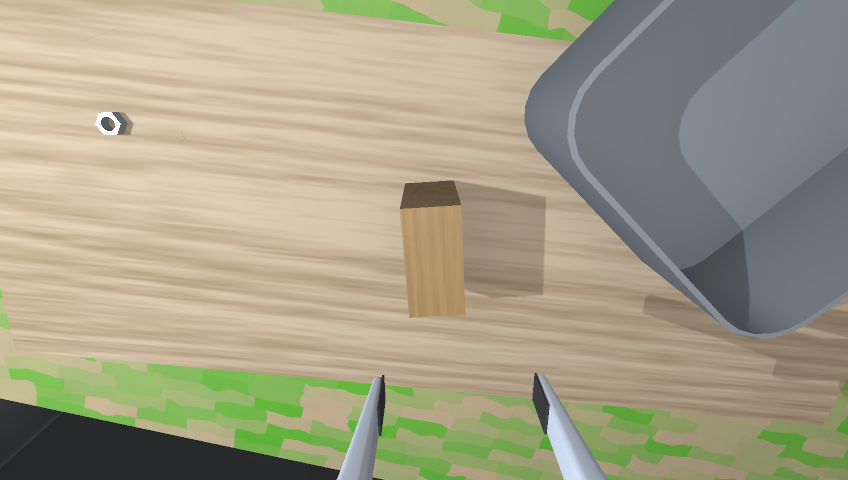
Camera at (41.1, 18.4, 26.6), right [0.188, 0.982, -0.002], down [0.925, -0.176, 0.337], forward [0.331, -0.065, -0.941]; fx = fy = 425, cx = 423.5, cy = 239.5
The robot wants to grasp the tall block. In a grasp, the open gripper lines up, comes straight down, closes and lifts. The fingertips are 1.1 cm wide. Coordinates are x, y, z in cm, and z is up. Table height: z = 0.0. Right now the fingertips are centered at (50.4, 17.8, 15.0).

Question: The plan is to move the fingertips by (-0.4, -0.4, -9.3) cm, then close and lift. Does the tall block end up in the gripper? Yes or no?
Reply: Yes
